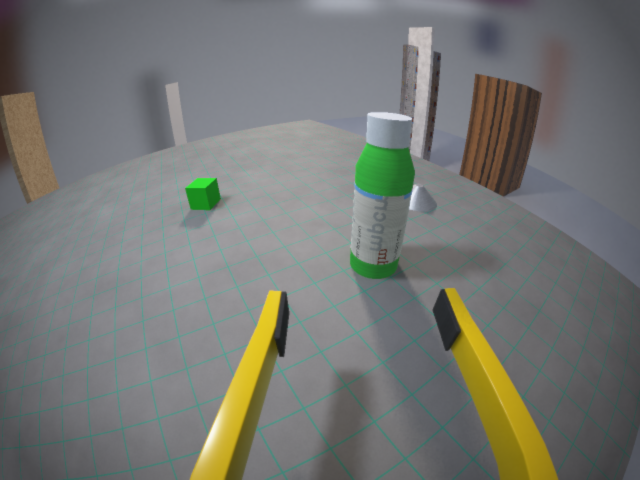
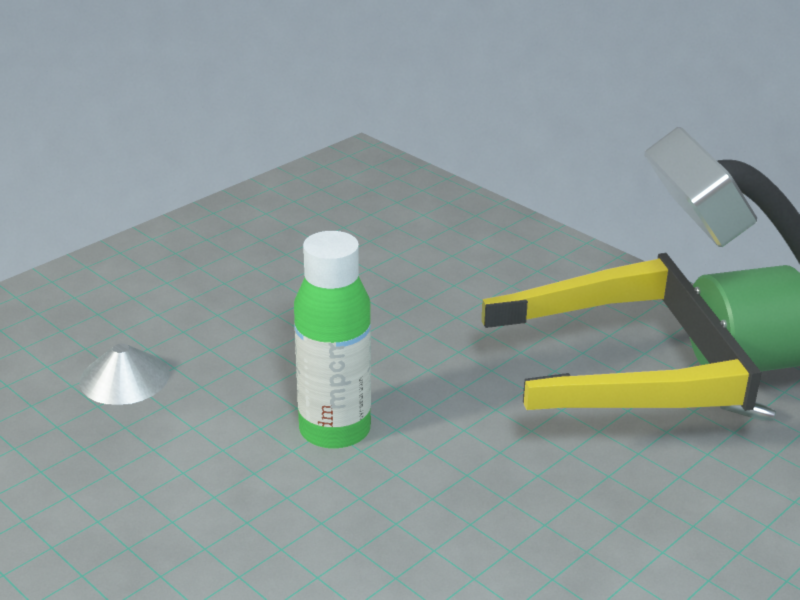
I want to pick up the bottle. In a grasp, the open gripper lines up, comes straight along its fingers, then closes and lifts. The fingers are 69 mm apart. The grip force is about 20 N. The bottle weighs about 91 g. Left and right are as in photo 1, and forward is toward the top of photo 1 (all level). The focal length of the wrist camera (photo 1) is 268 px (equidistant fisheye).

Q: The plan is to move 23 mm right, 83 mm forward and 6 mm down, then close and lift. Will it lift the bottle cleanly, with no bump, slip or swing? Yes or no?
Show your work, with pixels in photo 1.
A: Open fingertips: (333, 217) and (426, 218)
Their height above the table: 47 mm
Way in: clear.
The fingers overlap it by 14 mm from their tips.
Width at the pads: 37 mm
Once gripped, the pads press on it about 15° from head-on.
Weight: about 91 g
Center of mass: (381, 206)
The pads can hold that.
Answer: Yes
